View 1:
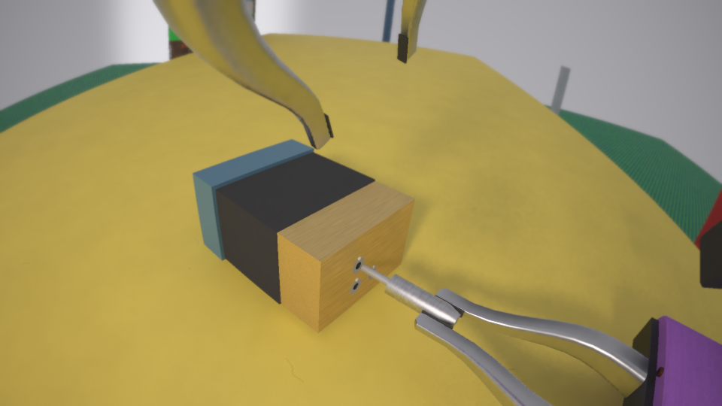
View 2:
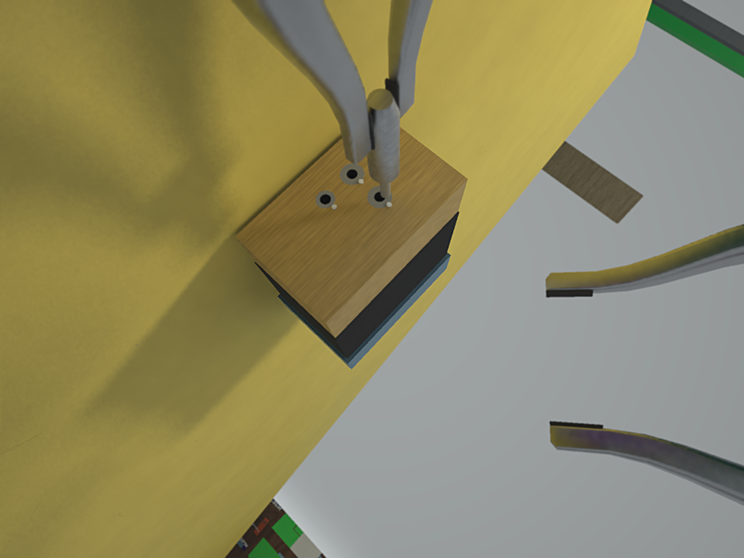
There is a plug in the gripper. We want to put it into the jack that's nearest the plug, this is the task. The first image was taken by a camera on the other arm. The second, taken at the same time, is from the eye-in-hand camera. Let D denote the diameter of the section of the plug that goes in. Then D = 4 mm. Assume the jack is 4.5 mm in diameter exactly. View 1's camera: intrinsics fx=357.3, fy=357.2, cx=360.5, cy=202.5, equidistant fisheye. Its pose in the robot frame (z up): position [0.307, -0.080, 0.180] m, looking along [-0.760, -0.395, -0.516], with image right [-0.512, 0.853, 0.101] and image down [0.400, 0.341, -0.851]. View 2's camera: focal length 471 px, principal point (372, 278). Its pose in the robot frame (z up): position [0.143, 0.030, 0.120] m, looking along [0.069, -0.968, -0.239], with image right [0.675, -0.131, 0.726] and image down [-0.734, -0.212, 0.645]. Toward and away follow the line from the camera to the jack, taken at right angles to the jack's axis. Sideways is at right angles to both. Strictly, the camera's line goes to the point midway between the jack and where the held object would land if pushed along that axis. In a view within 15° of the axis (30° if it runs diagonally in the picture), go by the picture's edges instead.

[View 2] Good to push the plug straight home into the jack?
No. Move the plug 2.3 mm left and 0.6 mm to the far side. Then slide it straight in.
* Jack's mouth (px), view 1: (358, 265)
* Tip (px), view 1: (362, 266)
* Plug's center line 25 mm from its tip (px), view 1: (402, 290)
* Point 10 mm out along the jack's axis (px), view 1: (373, 274)
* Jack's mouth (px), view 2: (379, 196)
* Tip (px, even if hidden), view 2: (385, 194)
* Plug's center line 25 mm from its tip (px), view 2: (383, 158)
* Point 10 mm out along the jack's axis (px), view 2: (379, 184)
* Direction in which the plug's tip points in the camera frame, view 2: [0.05, 0.30, 0.95]
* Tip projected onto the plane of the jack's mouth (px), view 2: (385, 198)
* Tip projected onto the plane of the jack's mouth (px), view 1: (357, 263)
